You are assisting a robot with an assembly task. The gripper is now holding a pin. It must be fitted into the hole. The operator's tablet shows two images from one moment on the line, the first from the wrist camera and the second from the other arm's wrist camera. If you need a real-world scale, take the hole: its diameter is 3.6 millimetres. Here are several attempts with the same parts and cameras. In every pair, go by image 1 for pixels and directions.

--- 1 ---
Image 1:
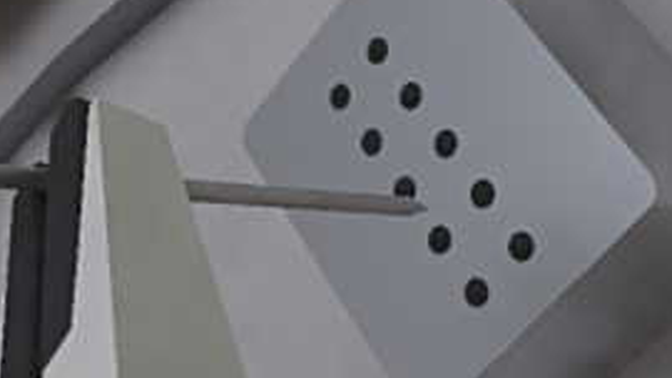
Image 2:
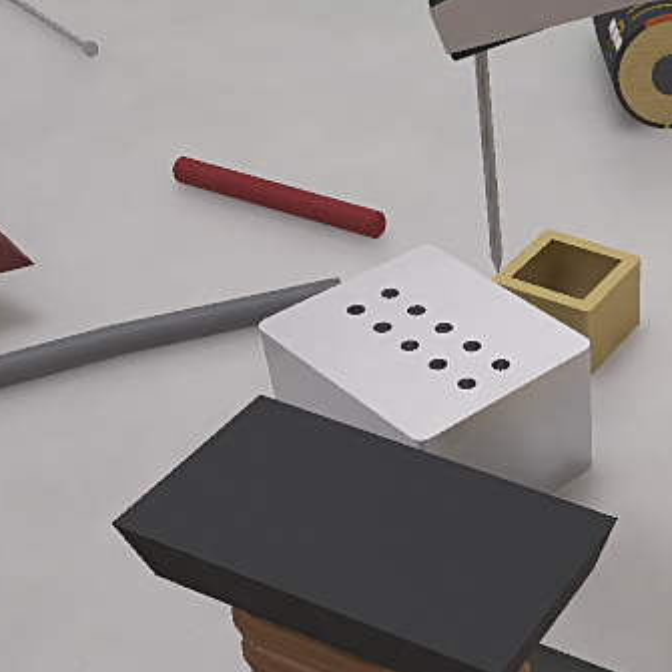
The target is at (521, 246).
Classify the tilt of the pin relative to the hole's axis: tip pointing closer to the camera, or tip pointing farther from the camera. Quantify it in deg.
0°
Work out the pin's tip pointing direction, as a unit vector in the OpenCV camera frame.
[0.78, 0.07, 0.62]

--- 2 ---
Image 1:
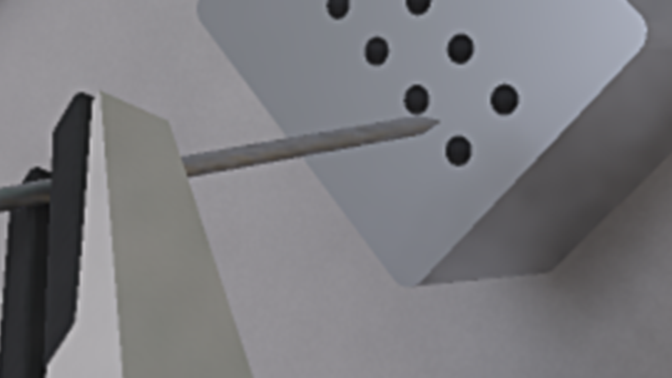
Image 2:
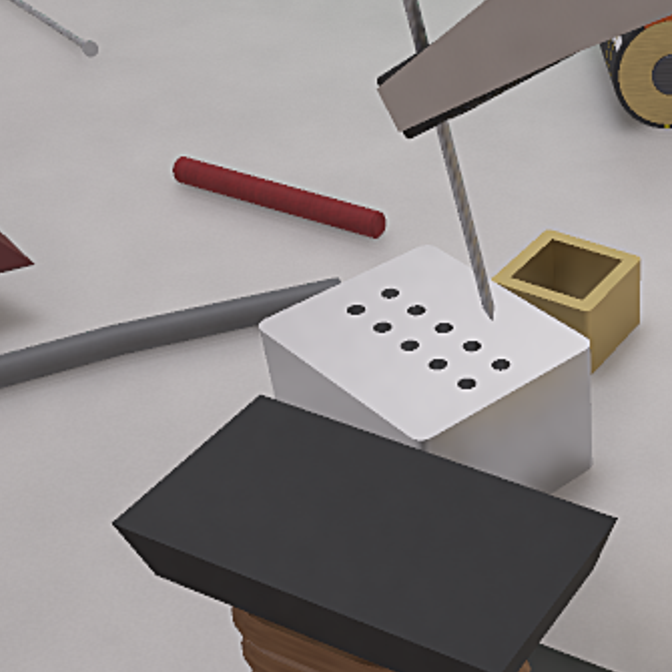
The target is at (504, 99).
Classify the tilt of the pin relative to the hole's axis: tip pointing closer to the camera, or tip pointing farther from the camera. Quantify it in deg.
7° closer
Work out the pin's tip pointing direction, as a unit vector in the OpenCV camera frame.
[0.80, -0.13, 0.59]

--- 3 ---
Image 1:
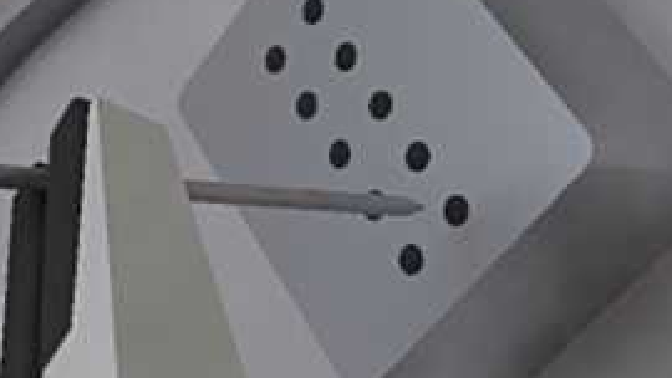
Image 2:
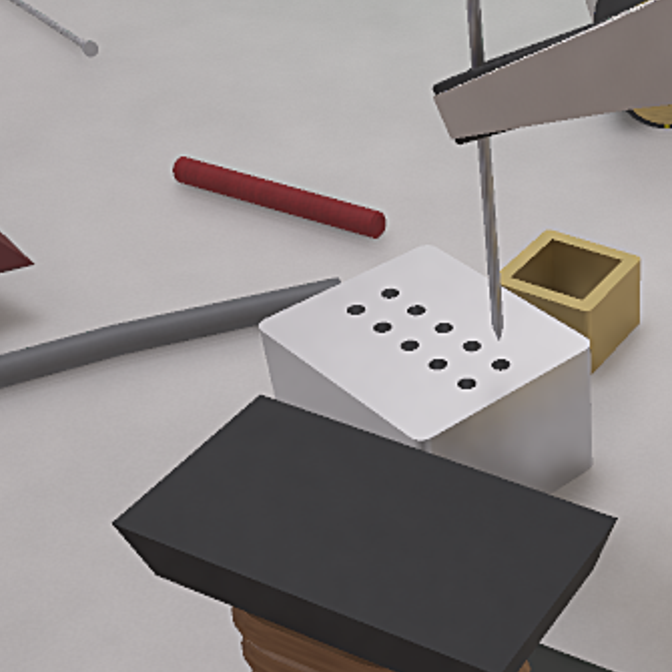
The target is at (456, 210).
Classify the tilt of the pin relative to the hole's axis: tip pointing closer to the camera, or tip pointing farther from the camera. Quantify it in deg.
0°
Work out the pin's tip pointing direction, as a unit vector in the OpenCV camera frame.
[0.78, 0.07, 0.63]

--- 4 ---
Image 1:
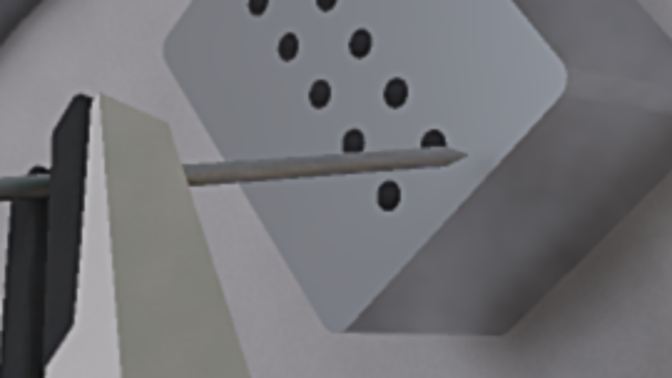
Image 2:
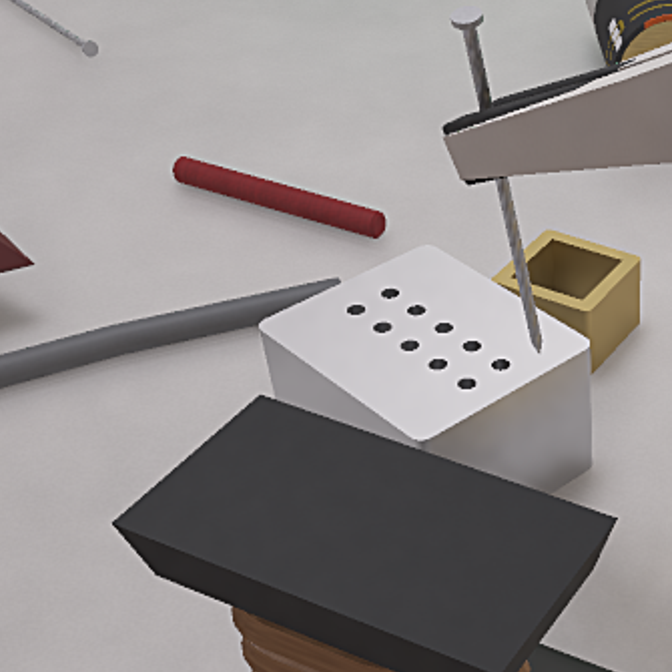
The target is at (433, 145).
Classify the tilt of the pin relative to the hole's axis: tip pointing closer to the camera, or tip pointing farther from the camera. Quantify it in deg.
6° closer
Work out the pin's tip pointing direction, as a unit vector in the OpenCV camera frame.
[0.85, -0.05, 0.53]

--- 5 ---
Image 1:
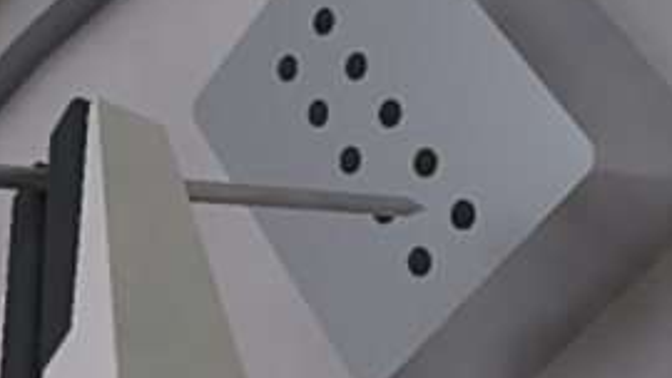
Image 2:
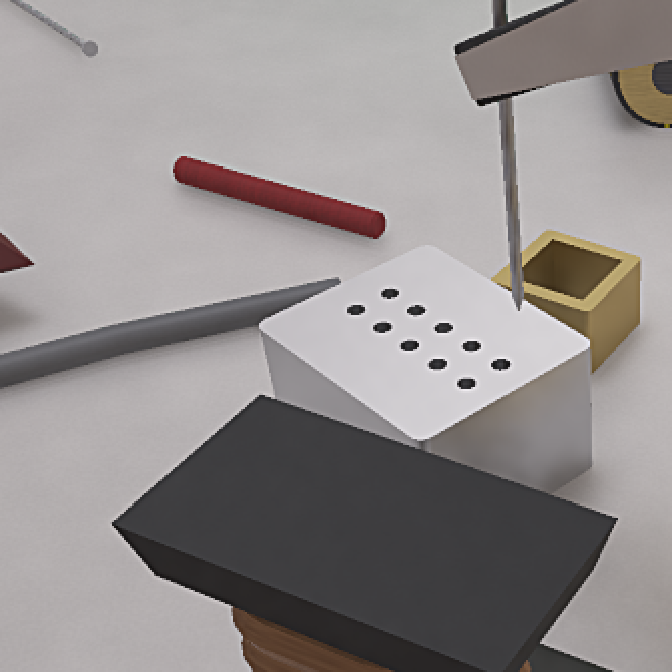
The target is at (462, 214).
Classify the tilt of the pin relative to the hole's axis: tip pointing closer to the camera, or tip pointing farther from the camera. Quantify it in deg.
0°
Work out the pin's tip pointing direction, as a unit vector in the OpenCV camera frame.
[0.78, 0.07, 0.63]

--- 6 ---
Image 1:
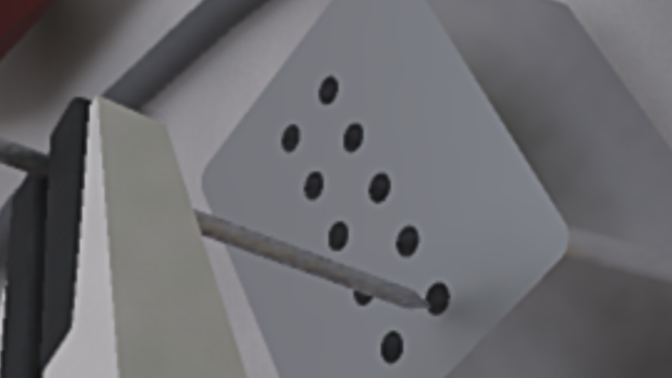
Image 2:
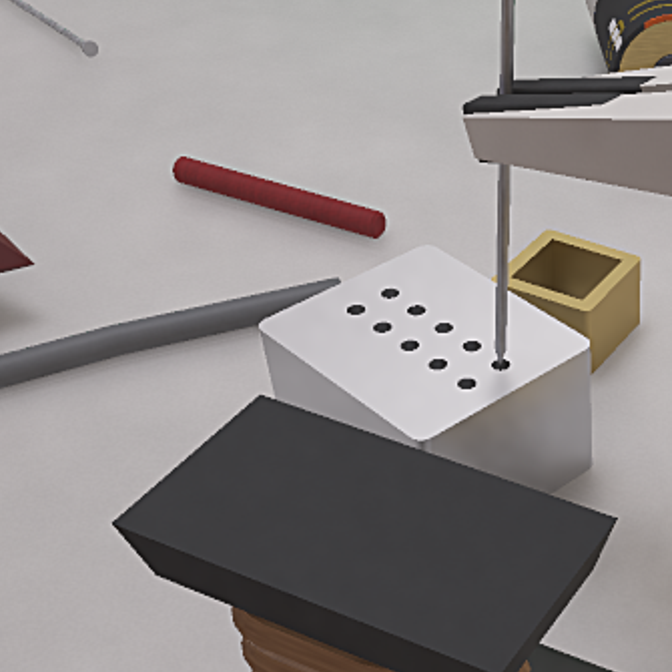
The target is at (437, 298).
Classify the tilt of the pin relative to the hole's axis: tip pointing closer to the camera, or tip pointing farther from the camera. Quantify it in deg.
4° farther
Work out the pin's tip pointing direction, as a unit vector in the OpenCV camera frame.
[0.78, 0.30, 0.55]
